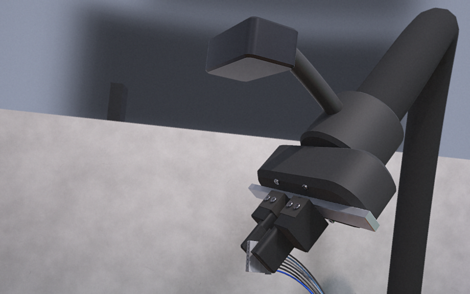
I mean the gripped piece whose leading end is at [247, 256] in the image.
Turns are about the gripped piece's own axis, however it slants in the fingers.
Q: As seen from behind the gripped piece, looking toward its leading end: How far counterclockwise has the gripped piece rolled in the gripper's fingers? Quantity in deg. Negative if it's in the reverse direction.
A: -17.0
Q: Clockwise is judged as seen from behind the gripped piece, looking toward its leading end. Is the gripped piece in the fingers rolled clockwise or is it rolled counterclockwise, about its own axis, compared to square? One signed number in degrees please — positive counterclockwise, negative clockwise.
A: -17.0
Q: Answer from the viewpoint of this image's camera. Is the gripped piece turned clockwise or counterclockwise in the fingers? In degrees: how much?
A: Counterclockwise, 17.0 deg
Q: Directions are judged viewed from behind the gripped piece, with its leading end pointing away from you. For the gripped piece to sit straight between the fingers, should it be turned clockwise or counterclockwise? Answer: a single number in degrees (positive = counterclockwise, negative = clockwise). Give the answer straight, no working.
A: 17.0
